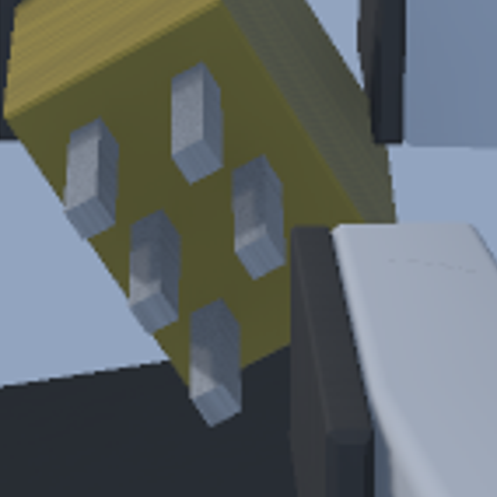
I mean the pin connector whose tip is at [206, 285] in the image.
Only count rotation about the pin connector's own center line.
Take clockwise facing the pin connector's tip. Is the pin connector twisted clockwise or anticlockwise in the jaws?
anticlockwise
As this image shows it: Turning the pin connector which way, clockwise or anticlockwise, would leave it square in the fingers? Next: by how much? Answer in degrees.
31° clockwise
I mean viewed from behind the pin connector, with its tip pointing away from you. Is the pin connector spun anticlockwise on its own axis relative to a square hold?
no
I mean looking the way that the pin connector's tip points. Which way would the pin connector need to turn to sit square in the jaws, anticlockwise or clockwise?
anticlockwise
